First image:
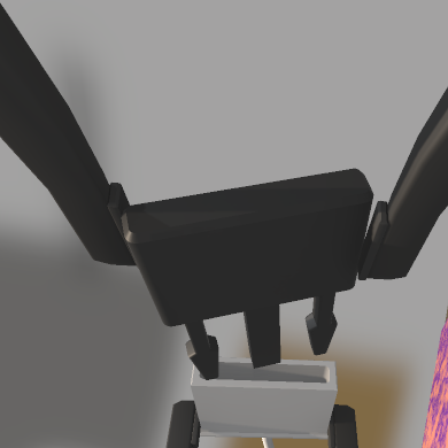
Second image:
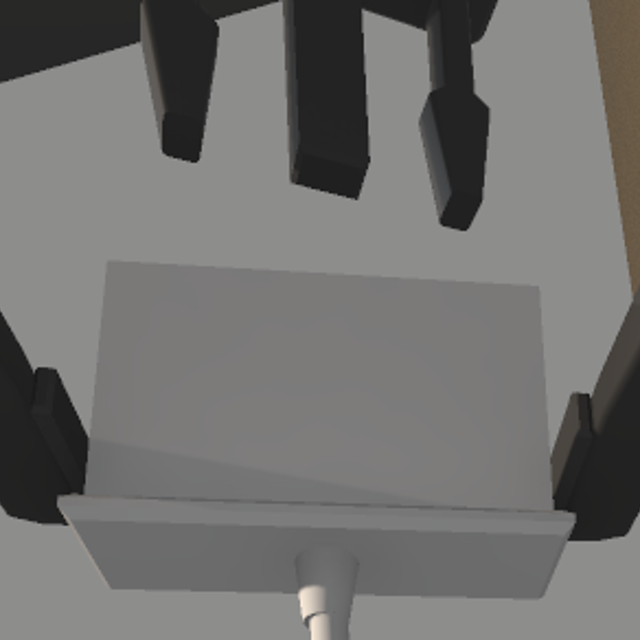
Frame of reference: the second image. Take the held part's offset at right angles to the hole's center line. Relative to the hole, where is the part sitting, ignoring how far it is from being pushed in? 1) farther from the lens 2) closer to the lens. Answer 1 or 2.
2
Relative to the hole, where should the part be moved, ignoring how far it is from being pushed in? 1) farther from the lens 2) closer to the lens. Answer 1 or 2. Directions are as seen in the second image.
1
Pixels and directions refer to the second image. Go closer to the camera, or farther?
Farther.
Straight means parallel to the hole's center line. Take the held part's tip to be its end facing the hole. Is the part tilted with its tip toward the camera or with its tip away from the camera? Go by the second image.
It's tilted 7° with its tip away from the camera.
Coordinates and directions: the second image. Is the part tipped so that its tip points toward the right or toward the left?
Its tip points toward the right.
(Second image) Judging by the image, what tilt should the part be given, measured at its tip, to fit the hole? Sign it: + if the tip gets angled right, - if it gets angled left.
-3°
